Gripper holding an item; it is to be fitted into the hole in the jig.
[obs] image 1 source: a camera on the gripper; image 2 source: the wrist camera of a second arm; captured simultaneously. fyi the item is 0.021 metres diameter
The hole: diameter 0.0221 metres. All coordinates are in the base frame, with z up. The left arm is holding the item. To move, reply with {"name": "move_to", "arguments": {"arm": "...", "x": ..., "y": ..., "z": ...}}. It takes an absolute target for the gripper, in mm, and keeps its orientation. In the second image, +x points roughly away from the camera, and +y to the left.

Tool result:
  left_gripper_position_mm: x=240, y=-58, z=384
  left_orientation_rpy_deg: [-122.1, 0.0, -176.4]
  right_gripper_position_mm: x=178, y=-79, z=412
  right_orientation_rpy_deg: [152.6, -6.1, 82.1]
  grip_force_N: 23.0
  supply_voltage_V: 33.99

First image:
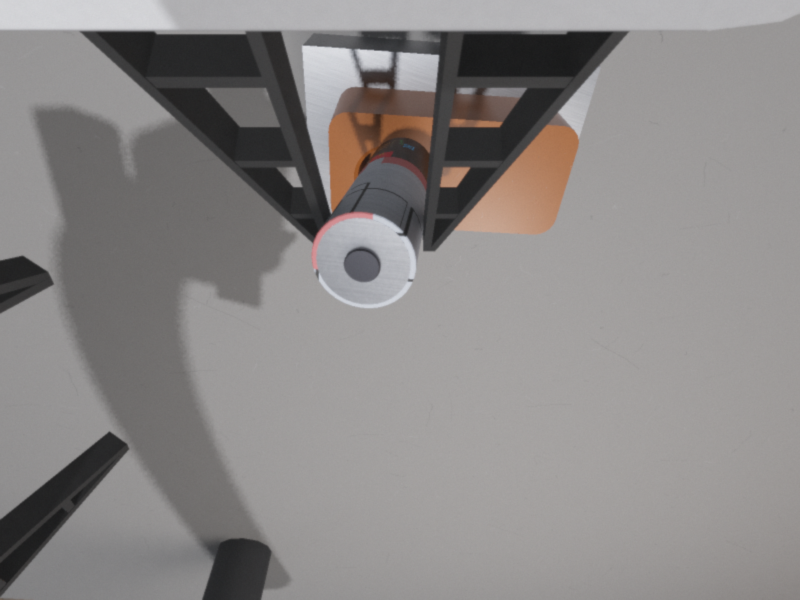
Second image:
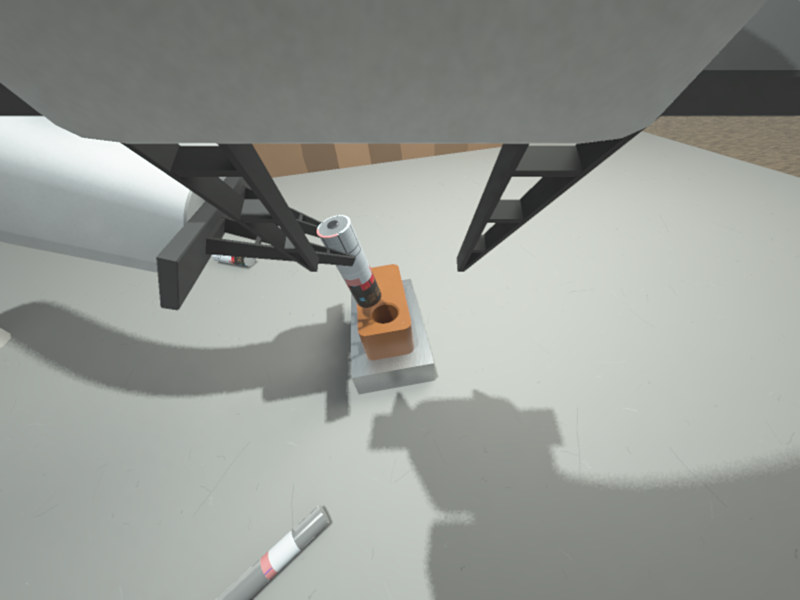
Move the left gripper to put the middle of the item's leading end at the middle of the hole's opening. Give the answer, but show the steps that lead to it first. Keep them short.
Now at x=240, y=-58, z=384
Move by x=-5, y=-10, z=-15
x: 240 - 5 = 235
y: -58 - 10 = -68
z: 384 - 15 = 369
Answer: {"name": "move_to", "arguments": {"arm": "left", "x": 235, "y": -68, "z": 369}}
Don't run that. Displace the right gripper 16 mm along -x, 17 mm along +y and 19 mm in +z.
{"name": "move_to", "arguments": {"arm": "right", "x": 162, "y": -62, "z": 431}}
